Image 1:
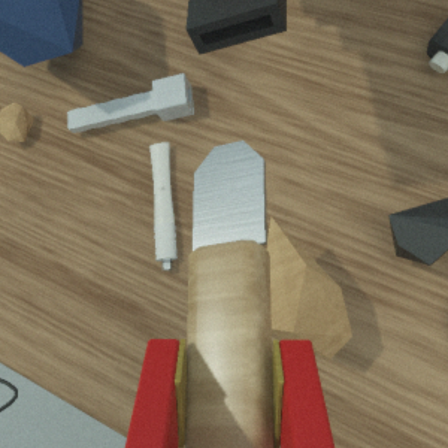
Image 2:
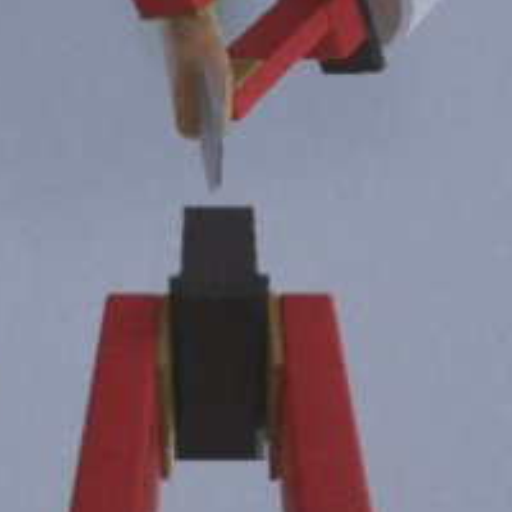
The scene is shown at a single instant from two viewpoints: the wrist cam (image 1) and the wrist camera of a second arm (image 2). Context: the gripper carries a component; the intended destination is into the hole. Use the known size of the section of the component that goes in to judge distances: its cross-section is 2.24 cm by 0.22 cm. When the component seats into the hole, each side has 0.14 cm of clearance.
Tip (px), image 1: (229, 144)
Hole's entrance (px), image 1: (235, 30)
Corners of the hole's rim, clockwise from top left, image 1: (199, 34), (269, 14), (273, 26), (204, 45)
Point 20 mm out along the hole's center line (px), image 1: (233, 76)
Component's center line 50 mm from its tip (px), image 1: (229, 300)
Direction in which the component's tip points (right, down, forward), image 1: [0.01, -0.95, 0.30]
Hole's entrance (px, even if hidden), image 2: (218, 285)
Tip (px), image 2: (219, 165)
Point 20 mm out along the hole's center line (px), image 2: (218, 227)
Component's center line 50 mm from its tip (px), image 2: (198, 79)
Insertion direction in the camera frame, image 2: [-0.02, 0.50, -0.87]
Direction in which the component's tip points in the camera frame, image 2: [0.08, 0.50, -0.86]
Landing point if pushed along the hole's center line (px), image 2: (220, 286)
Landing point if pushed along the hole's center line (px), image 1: (234, 30)
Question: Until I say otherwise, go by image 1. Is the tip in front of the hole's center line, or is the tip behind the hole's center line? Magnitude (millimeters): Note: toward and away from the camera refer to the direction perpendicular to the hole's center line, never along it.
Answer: 0 mm
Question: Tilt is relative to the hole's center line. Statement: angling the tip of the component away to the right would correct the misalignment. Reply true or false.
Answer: true
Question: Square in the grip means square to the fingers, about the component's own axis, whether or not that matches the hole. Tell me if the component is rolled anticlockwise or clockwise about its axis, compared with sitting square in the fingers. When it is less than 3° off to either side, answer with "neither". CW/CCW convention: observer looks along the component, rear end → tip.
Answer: Anticlockwise
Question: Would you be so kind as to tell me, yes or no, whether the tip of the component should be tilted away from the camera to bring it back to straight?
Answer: Yes
